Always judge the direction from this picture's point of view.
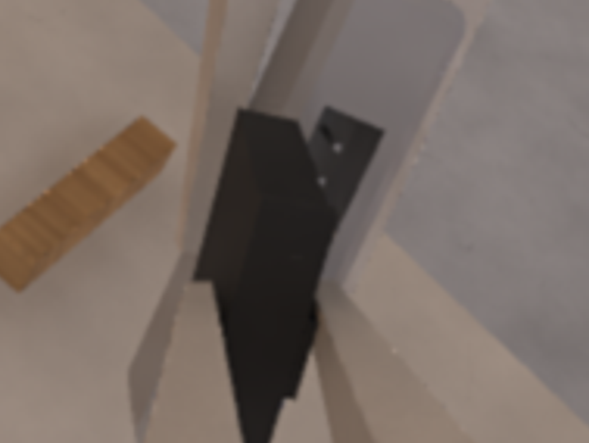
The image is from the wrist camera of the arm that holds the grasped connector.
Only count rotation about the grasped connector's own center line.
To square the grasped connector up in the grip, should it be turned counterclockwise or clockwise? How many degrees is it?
14° counterclockwise
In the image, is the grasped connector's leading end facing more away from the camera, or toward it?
Away
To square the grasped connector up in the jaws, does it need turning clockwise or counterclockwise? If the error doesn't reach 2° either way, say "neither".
Counterclockwise
